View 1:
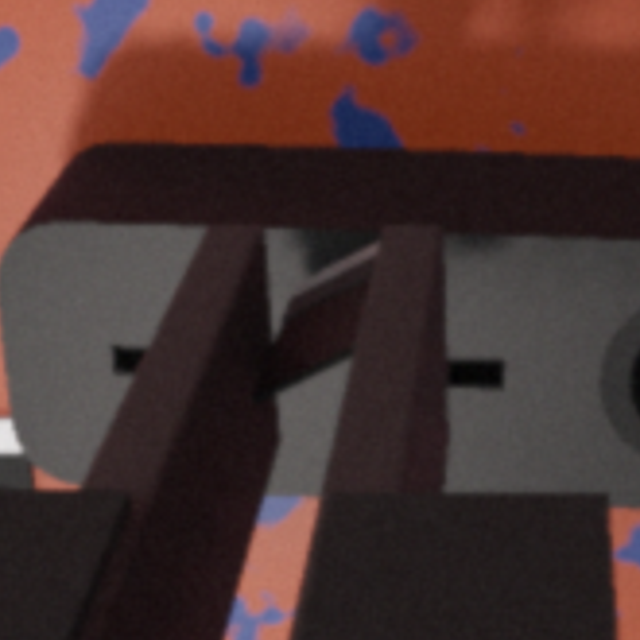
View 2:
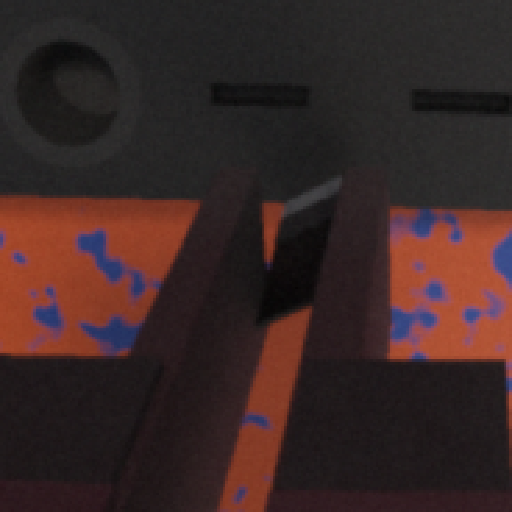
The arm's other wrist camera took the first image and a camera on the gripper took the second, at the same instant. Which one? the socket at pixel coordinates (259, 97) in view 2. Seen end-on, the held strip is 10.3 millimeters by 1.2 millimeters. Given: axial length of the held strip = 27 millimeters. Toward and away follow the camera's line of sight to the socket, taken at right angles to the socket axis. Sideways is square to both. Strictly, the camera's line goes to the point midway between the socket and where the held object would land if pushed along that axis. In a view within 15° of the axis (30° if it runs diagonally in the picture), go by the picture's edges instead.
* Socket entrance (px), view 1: x=438, y=372
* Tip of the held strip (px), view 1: x=349, y=263
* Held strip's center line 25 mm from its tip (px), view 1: x=315, y=363
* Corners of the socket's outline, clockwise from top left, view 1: x=374, y=358, x=502, y=362, x=501, y=386, x=374, y=382
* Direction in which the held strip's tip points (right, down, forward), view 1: [-0.01, -0.34, 0.94]
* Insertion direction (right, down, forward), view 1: [0.00, -0.45, 0.89]
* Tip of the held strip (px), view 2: x=322, y=189
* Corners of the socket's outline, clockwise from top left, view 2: x=212, y=86, x=307, y=88, x=307, y=108, x=212, y=106
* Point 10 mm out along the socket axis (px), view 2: x=245, y=121
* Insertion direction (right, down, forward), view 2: [-0.01, -0.41, 0.91]
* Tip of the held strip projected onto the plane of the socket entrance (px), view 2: x=324, y=185
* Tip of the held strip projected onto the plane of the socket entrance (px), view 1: x=351, y=257
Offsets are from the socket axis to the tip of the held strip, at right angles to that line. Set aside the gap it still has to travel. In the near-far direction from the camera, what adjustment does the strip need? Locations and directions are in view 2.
Move it nearer the camera.
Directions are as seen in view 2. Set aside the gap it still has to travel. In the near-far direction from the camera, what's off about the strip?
It's too far from the camera.
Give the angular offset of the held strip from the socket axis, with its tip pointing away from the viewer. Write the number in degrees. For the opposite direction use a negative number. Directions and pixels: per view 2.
-6
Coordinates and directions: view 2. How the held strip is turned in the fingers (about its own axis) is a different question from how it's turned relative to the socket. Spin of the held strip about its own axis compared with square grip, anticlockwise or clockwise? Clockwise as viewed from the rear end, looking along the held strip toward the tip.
Anticlockwise
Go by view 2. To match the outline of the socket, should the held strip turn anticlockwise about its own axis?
No
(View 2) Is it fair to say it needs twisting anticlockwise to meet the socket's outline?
No
